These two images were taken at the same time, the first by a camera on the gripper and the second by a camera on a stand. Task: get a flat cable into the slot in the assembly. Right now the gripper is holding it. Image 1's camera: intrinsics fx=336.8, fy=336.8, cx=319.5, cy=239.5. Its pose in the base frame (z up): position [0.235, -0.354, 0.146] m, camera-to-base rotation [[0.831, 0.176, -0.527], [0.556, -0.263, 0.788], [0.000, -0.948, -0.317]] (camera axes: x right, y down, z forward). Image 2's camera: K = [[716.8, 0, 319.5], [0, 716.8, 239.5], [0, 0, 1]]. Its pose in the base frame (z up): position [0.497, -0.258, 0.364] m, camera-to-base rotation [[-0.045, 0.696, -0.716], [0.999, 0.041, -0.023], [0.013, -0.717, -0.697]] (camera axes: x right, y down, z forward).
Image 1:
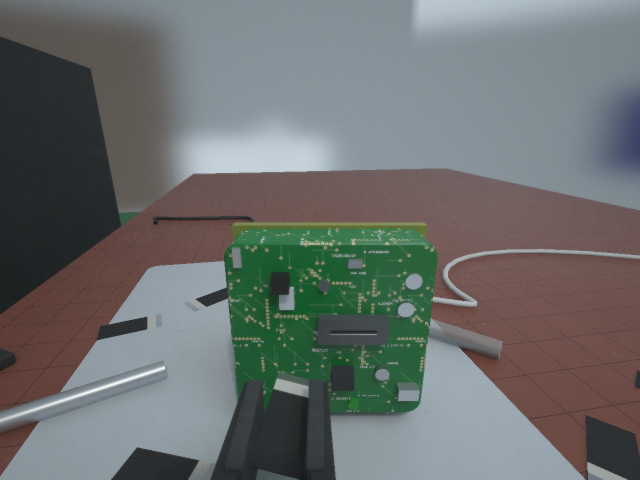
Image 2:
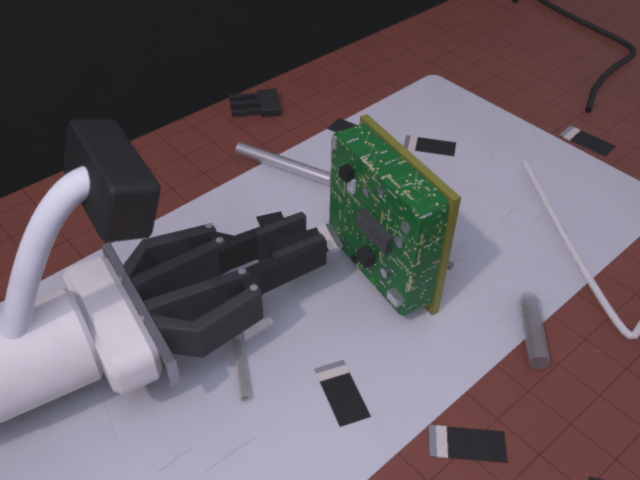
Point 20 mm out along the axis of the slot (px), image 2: (343, 243)
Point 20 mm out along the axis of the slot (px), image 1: (358, 362)
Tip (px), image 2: (336, 234)
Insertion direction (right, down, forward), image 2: [0.86, -0.35, 0.38]
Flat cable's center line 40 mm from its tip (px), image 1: (279, 464)
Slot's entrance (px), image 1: (353, 332)
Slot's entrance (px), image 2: (371, 232)
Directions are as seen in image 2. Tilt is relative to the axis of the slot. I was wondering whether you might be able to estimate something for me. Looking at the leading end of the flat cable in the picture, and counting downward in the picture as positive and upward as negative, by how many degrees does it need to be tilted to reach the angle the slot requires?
-5°
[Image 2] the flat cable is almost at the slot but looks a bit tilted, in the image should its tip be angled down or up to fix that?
its tip should be angled up.
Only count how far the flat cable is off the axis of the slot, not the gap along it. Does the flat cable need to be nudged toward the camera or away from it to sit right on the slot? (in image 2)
Toward it
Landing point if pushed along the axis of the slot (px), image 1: (301, 363)
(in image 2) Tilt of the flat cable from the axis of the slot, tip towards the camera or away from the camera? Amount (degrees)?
Towards, 4°
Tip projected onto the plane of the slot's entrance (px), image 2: (349, 229)
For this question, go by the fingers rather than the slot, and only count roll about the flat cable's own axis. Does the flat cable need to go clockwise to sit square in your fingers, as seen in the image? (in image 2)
No
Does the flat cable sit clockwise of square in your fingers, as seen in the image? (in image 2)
Yes
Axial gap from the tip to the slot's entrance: 9.7 mm
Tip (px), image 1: (300, 378)
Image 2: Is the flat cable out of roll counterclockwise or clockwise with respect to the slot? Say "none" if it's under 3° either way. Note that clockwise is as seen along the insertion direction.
Clockwise
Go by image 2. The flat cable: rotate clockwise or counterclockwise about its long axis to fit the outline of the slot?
Counterclockwise
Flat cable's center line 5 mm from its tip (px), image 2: (329, 236)
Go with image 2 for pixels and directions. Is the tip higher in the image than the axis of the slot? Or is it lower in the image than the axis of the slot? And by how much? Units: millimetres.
Higher, 7.1 mm
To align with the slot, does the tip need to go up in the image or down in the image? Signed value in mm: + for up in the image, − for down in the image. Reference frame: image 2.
-7.1
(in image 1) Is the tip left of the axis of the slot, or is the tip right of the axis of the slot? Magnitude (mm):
Left, 23.9 mm
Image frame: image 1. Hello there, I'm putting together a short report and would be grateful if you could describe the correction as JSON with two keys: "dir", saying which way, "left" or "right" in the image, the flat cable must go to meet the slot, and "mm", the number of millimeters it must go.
{"dir": "right", "mm": 23.9}
